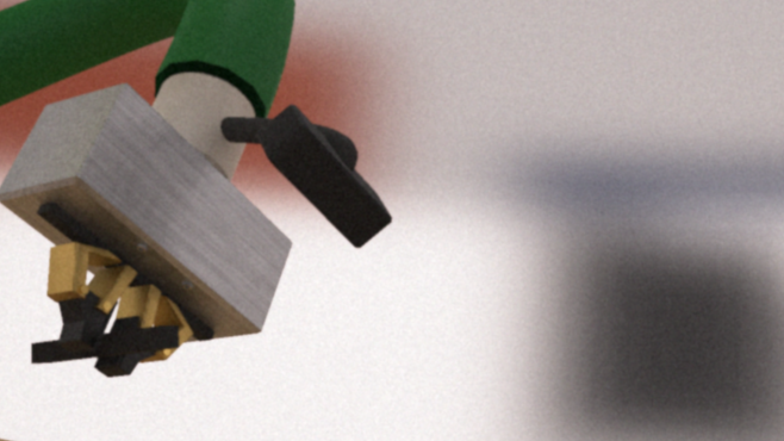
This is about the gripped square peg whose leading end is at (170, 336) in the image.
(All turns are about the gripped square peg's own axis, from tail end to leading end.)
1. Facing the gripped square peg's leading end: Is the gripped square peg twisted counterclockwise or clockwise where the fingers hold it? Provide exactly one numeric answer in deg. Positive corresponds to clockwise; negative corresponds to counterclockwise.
-30

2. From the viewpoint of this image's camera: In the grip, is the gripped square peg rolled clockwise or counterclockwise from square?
counterclockwise

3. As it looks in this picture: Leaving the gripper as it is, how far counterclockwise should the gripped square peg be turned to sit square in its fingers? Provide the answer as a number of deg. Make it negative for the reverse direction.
-30
